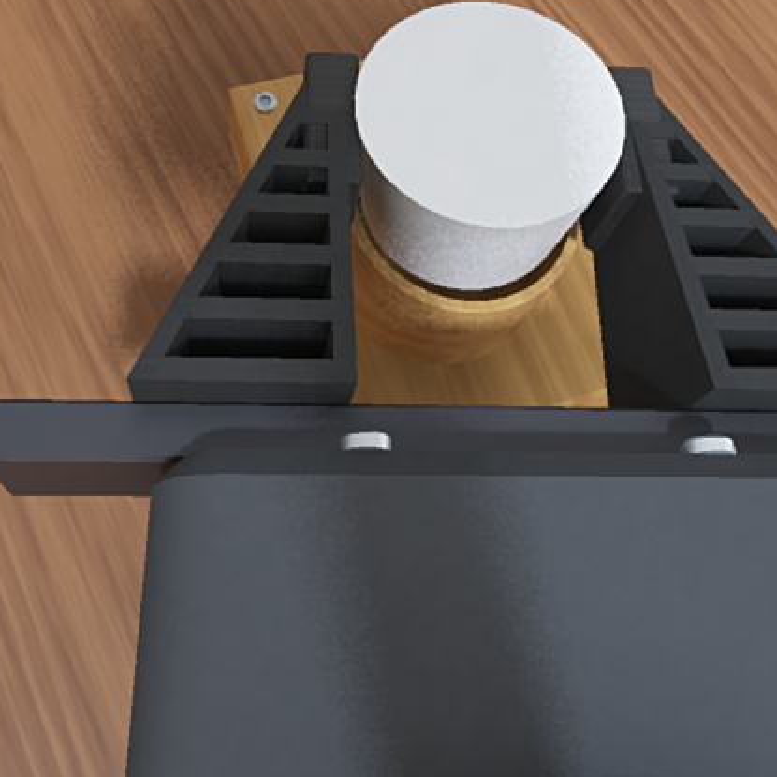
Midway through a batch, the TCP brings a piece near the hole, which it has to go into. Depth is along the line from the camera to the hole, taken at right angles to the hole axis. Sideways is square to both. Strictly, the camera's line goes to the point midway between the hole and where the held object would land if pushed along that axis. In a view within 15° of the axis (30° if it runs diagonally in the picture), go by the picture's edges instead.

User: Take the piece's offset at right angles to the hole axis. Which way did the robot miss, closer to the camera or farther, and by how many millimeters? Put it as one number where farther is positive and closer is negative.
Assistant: -1.7 mm
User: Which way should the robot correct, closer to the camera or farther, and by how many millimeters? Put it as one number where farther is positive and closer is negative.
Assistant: +1.7 mm
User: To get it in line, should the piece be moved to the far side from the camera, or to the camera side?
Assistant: To the far side from the camera, 1.7 mm.
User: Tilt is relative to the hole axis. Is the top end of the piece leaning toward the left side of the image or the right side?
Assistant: Left side
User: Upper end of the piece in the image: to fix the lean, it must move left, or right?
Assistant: right
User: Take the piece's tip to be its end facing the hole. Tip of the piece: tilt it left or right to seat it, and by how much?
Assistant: Left by 3.8°
